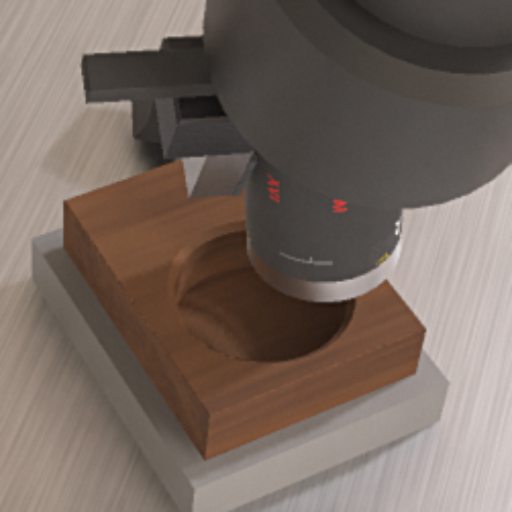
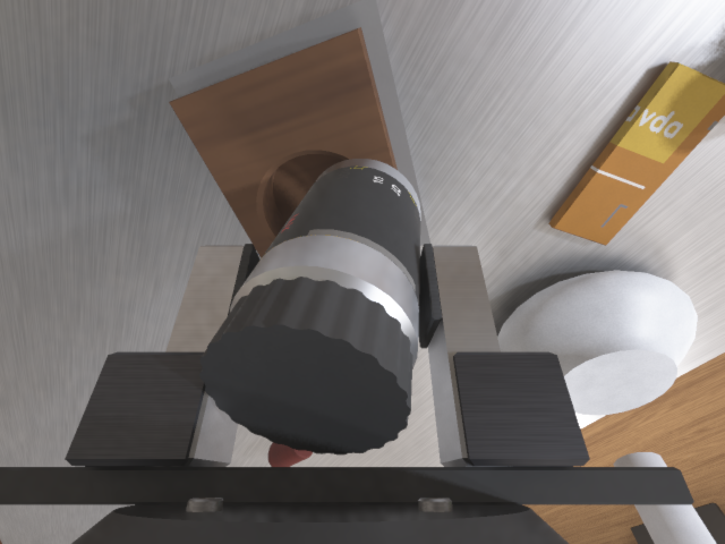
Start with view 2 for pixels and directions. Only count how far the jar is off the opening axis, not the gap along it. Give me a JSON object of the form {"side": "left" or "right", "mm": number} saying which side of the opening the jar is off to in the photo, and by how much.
{"side": "right", "mm": 16.1}

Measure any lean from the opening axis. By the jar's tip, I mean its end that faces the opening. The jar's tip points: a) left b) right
b

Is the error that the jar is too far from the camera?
No
